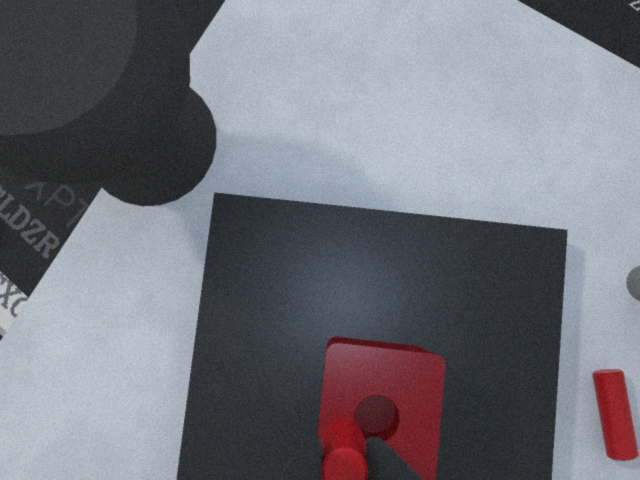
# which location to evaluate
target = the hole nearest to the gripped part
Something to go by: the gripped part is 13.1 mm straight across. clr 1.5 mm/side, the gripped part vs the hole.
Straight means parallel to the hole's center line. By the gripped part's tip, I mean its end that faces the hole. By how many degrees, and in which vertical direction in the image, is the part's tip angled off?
2° up
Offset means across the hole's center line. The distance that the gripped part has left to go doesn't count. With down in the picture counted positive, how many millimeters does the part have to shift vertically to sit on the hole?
-4.2 mm
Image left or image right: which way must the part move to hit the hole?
Image right
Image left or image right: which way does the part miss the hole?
Image left
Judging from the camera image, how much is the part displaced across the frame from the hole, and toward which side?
12.3 mm toward the left
